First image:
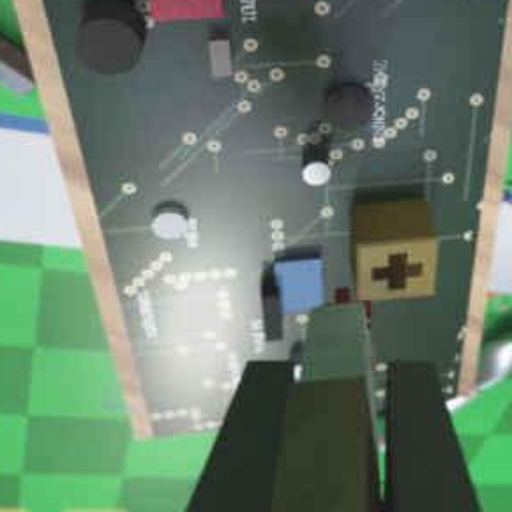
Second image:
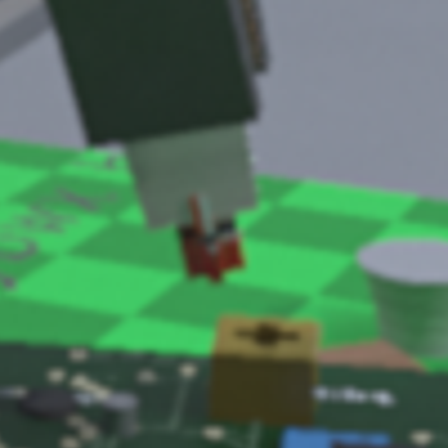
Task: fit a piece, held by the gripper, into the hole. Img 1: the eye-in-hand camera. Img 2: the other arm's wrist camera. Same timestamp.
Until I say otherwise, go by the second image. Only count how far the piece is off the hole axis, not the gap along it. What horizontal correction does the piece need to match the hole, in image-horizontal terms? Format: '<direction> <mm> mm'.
right 6 mm
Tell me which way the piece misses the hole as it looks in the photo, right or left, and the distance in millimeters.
Left, 6 millimeters
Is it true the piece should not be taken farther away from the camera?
No
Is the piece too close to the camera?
Yes.
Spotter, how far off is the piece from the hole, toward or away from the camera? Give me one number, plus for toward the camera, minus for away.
+8 mm
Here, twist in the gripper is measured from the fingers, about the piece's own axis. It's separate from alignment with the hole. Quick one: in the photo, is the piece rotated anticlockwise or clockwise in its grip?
It's rotated anticlockwise in its grip.
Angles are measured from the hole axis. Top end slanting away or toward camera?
toward
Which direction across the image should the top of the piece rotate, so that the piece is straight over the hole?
Right
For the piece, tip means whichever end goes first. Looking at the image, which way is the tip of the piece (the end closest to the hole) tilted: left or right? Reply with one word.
right
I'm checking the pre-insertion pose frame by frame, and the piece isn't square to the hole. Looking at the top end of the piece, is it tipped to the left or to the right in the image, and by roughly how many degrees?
To the left, about 14°
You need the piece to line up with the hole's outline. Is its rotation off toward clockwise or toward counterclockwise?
It's off toward counterclockwise.
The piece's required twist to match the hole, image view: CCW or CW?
CW
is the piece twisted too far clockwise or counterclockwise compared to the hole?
counterclockwise
